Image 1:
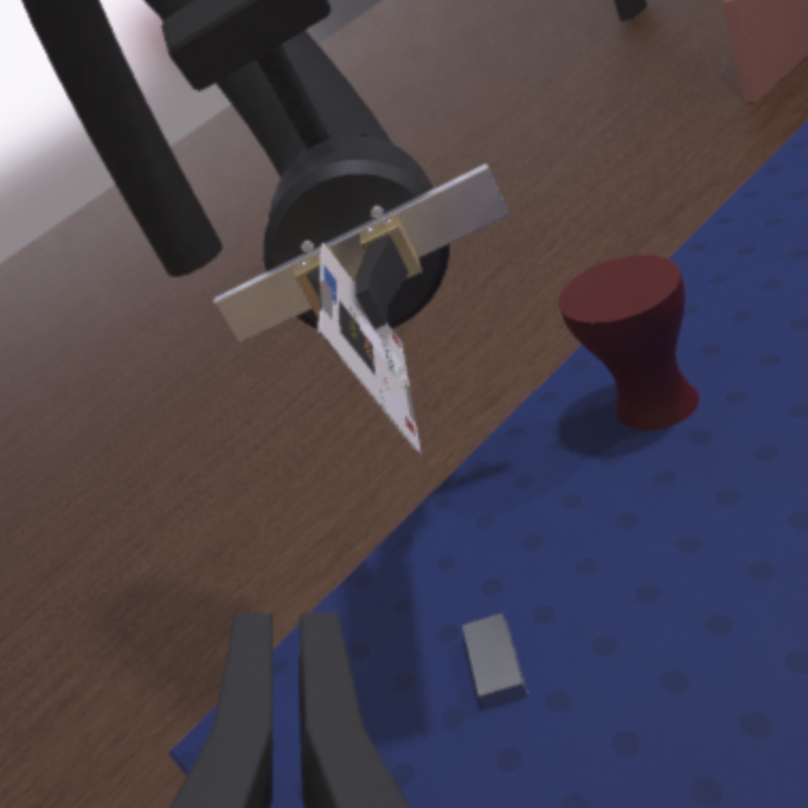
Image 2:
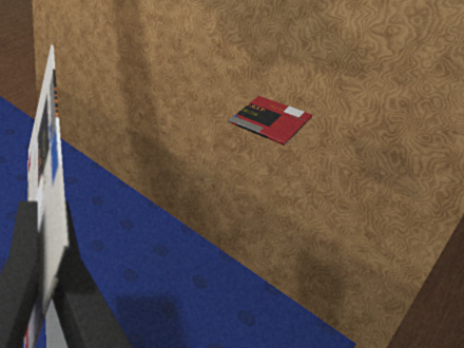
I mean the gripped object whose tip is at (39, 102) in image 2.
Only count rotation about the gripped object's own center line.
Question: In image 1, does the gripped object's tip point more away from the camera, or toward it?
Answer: Toward
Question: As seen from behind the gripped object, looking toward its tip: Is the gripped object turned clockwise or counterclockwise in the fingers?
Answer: Clockwise
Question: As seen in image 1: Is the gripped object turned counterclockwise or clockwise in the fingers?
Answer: Counterclockwise
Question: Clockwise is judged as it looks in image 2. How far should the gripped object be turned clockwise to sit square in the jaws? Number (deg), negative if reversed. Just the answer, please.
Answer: -9
